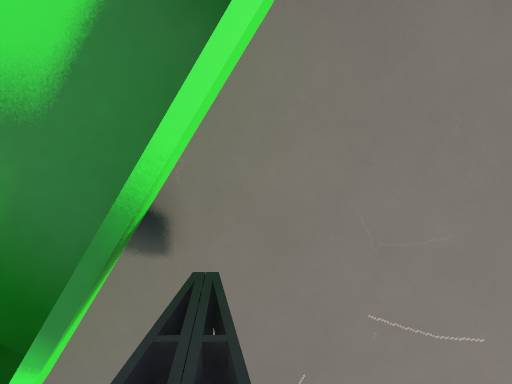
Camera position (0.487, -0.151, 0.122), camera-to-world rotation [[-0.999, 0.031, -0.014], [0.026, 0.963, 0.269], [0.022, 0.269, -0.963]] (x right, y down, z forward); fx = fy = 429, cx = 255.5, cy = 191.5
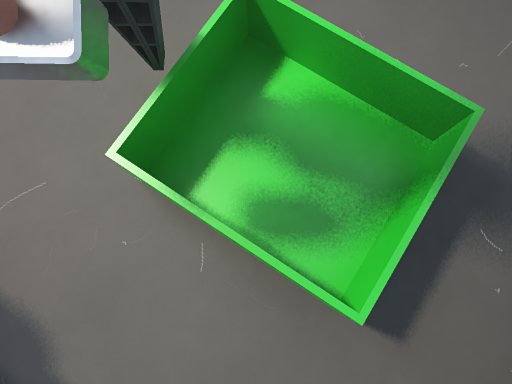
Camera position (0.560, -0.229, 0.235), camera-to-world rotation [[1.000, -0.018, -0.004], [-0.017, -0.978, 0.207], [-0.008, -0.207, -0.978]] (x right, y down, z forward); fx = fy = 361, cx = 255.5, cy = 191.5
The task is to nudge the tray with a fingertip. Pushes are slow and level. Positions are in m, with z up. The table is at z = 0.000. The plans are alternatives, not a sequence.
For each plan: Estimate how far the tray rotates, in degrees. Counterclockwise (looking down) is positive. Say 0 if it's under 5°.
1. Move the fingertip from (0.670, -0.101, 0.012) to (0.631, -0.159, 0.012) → -18
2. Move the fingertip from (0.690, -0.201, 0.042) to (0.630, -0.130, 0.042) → 24
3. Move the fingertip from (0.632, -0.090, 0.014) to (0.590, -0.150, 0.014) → 0
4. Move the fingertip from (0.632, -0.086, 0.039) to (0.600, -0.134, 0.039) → 0
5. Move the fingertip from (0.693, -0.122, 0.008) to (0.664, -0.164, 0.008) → -15
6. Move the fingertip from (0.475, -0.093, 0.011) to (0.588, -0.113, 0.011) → -26
